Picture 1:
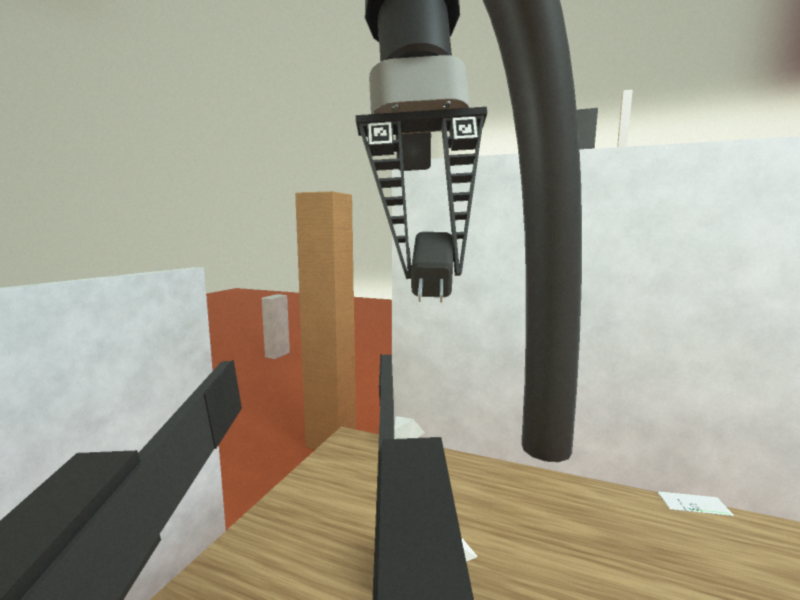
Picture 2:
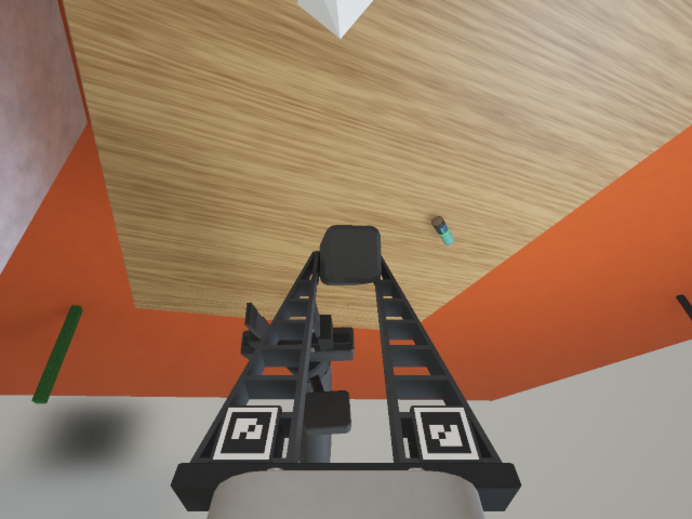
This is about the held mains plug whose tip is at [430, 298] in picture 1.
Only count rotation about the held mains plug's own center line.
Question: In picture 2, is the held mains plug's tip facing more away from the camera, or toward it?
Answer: Away

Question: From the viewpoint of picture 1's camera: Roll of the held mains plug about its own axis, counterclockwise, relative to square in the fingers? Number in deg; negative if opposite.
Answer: -1
